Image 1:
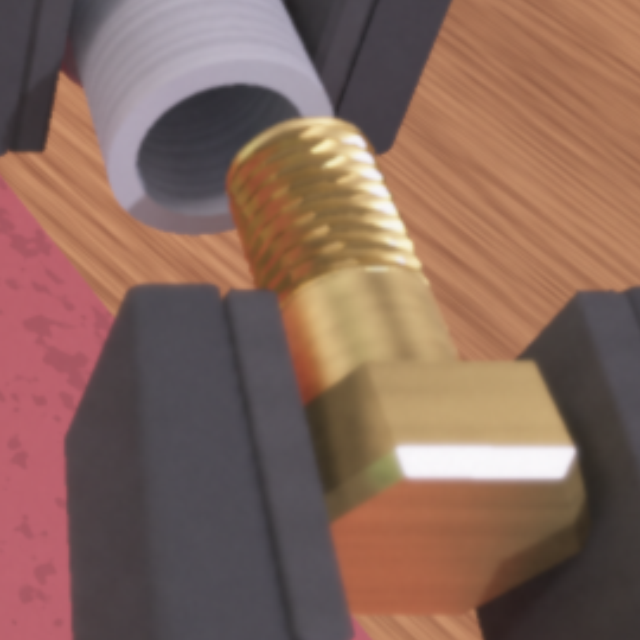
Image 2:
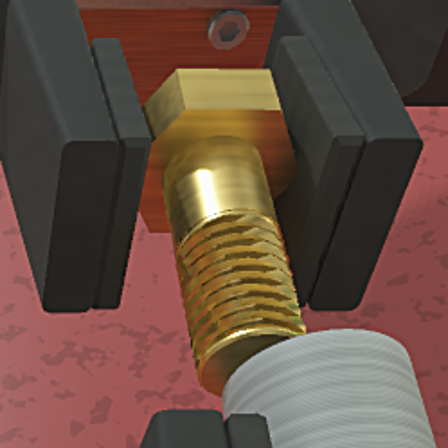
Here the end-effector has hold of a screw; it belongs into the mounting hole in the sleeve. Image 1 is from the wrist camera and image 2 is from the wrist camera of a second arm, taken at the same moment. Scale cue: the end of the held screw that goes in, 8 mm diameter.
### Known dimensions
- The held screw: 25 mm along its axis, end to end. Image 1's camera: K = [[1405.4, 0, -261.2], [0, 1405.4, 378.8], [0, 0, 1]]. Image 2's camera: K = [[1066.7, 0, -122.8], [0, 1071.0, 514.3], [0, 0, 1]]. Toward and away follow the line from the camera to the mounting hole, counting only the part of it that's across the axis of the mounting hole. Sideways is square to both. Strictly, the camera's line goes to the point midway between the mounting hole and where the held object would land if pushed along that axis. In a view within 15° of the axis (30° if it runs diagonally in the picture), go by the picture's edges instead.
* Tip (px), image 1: (296, 168)
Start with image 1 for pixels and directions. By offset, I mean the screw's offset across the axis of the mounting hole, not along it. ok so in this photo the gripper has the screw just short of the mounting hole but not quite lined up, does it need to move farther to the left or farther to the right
farther to the left
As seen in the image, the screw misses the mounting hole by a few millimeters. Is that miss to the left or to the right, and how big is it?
To the right, 3 mm
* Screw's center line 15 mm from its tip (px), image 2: (220, 217)
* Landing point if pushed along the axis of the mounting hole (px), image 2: (257, 385)
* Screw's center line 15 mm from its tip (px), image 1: (370, 371)
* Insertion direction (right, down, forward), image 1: [0.00, -0.73, 0.69]
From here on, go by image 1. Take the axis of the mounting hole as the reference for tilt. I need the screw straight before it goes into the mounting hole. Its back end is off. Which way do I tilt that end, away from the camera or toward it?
Toward the camera.
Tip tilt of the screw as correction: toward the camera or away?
As correction, the tip should be tilted 1.9° away from the camera.
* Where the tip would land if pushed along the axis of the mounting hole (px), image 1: (289, 152)
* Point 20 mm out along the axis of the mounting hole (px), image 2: (263, 177)
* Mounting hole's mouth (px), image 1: (219, 152)
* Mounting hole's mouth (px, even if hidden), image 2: (313, 385)
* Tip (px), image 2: (253, 368)
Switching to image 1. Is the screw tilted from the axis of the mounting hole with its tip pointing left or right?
Right
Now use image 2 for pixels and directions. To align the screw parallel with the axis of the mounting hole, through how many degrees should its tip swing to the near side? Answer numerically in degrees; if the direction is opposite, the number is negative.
-2.6
